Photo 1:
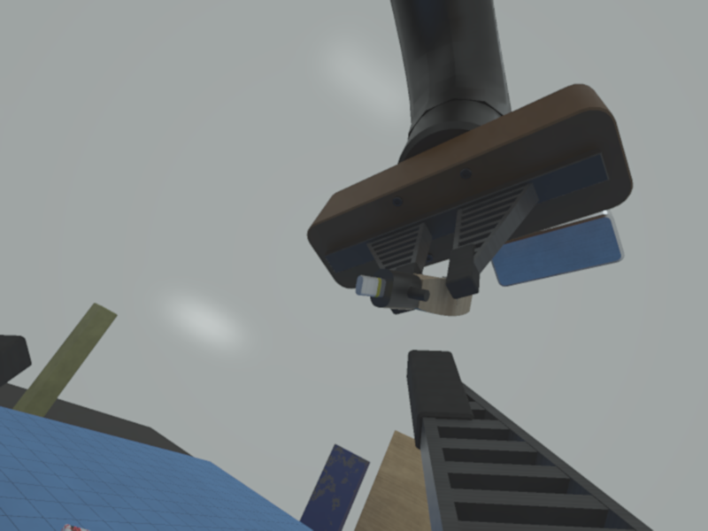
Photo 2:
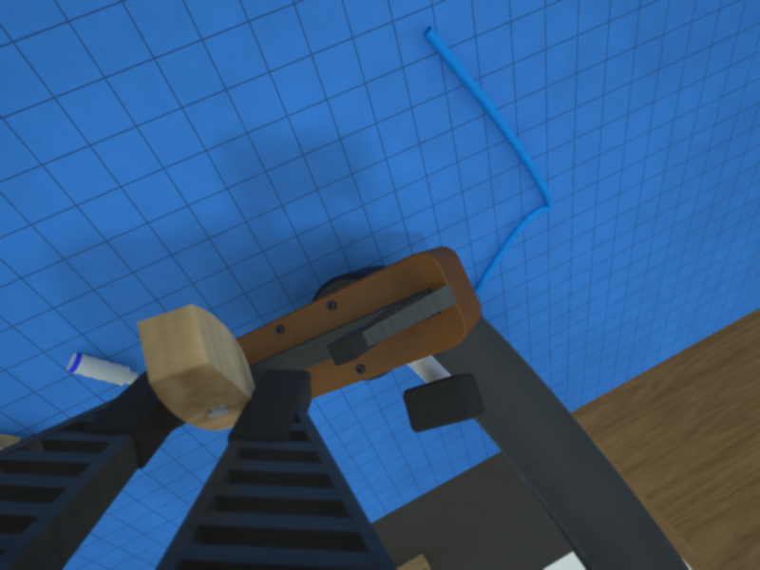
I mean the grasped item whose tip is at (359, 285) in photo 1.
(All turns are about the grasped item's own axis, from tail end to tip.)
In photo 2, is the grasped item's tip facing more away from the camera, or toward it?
away
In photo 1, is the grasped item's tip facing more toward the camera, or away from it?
toward
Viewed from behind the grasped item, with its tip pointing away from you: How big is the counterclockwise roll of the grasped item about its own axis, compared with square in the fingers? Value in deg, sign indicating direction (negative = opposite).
25
